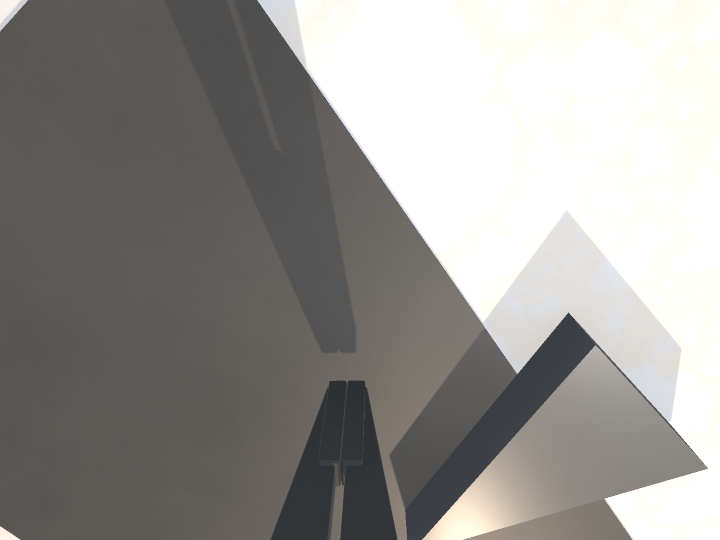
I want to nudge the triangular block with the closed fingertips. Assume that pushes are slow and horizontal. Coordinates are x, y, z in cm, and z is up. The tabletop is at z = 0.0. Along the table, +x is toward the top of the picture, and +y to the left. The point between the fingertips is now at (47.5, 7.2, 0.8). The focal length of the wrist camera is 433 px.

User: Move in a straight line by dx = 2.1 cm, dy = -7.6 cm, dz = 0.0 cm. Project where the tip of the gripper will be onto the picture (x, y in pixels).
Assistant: (617, 336)

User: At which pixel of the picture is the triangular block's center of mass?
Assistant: (550, 444)

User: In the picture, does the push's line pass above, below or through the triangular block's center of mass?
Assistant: Above it

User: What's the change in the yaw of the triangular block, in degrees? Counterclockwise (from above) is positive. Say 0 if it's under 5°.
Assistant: -20
